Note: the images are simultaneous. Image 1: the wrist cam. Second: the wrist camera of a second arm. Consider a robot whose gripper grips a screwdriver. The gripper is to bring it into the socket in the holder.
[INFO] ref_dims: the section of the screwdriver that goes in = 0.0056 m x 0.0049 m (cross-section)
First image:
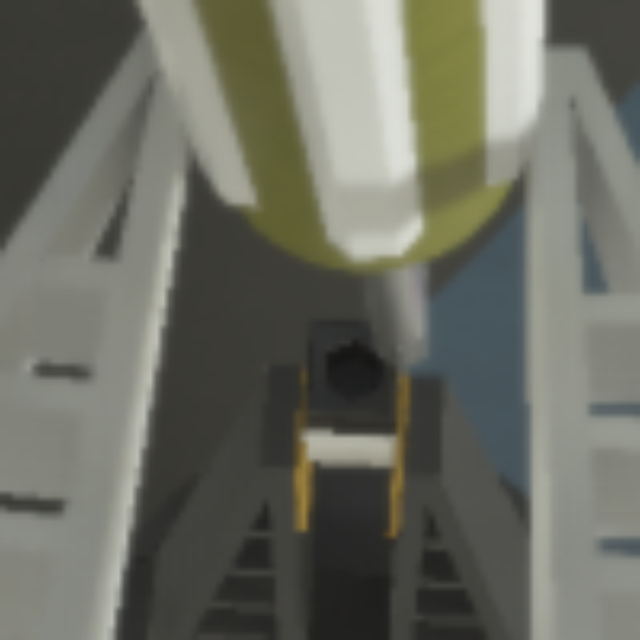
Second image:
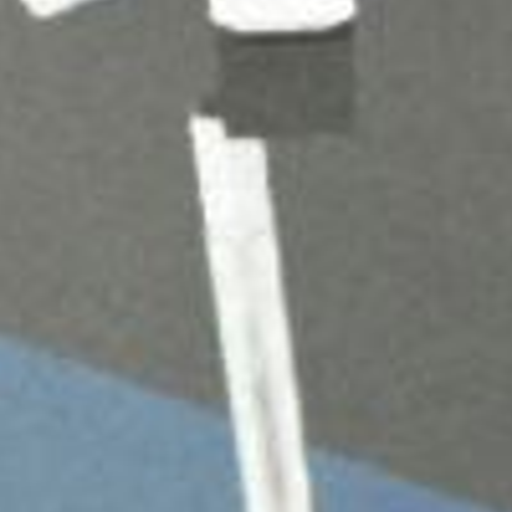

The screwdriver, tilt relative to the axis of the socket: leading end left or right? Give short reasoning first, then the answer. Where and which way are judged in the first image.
Leading end at [403, 344]
50 mm back along its center line: [378, 181]
If it were straight, that would be at [415, 169]
The difference has a component of 37.2 px left
At about 13.03 px/mm, that's 37.2 / 13.03 = 2.9 mm
Its rear end leans asin(2.9 / 50) = 3° that way, so its leading end points right
Answer: right
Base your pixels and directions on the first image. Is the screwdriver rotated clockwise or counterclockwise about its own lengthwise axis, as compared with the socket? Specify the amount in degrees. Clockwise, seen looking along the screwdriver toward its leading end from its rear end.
Can't tell exactly from this view: somewhere between 8° clockwise and 21° counterclockwise. A closer look or another angle would help.
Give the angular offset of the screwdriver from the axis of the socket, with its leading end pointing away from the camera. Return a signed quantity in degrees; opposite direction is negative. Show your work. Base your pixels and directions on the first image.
Leading end at [403, 344]
50 mm back along its center line: [378, 181]
If it were straight, that would be at [415, 169]
The difference has a component of 12.8 px closer to the camera
At about 12.04 px/mm, that's 12.8 / 12.04 = 1.1 mm
Its rear end leans asin(1.1 / 50) = 1° that way, so its leading end points farther from the camera
Answer: 1
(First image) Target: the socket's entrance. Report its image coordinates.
[353, 368]
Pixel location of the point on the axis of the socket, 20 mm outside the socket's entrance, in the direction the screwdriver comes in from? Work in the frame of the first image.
[352, 311]
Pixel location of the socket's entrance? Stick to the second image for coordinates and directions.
[289, 104]
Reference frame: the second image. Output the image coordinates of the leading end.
[224, 104]
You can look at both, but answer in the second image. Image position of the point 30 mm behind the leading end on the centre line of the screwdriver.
[269, 425]
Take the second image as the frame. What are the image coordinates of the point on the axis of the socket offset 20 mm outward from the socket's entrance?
[301, 327]
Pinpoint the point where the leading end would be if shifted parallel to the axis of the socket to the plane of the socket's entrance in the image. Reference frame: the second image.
[223, 90]
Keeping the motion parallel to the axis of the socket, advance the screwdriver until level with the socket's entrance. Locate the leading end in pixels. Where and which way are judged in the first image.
[403, 347]
